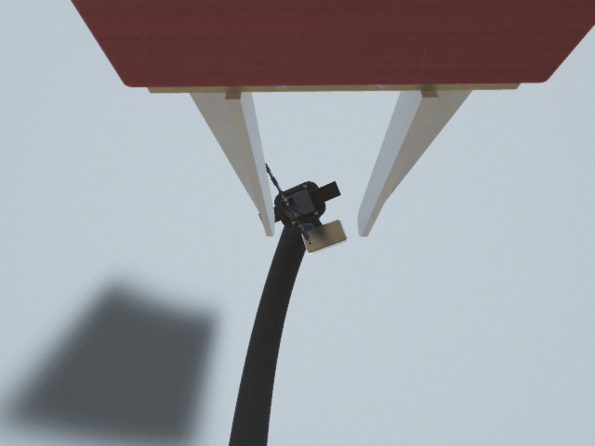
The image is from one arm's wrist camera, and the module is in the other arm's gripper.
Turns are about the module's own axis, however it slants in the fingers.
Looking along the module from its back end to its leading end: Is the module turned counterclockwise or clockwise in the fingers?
Clockwise
